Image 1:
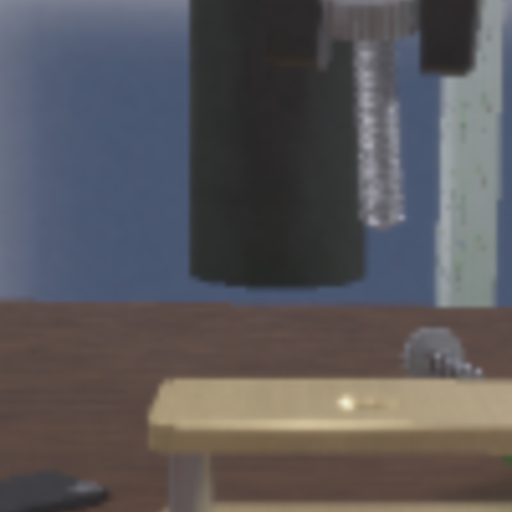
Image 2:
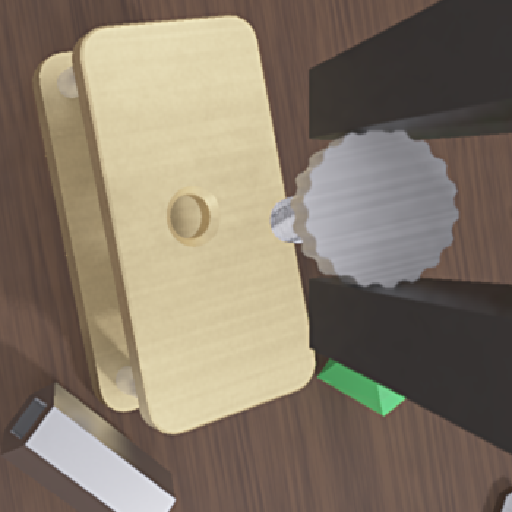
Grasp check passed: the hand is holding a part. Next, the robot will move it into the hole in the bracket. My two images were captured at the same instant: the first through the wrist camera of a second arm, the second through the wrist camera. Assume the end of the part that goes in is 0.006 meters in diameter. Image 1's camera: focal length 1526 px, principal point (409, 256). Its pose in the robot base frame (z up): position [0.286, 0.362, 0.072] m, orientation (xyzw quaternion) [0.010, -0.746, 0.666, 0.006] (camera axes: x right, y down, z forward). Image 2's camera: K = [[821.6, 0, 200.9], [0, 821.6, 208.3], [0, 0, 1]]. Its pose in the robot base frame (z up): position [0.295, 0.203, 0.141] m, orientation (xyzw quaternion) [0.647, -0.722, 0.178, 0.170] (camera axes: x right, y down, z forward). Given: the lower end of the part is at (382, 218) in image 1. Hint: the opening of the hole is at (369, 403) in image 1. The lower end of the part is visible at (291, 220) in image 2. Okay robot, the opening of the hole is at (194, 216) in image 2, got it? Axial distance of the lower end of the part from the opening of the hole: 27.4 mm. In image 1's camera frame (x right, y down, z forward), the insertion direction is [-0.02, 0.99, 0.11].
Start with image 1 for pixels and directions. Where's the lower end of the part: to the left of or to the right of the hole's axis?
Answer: right
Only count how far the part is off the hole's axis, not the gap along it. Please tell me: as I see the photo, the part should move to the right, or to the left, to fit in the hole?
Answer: To the left
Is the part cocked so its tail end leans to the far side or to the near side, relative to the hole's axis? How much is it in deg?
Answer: near side, 20.8°
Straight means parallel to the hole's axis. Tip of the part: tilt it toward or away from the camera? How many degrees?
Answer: Toward, 20.8°
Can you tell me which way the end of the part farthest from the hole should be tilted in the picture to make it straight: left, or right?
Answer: Right
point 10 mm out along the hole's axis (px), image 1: (370, 336)
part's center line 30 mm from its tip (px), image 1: (373, 21)
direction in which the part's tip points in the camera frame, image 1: [0.03, 0.89, 0.46]
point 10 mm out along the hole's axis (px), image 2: (225, 214)
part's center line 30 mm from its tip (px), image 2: (365, 209)
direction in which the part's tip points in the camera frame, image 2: [-0.13, 0.05, 0.99]
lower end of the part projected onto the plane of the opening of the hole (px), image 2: (193, 224)
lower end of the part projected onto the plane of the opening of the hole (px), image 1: (378, 403)
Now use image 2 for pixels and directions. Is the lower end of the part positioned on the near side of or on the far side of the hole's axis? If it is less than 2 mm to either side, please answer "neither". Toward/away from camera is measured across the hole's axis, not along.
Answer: neither
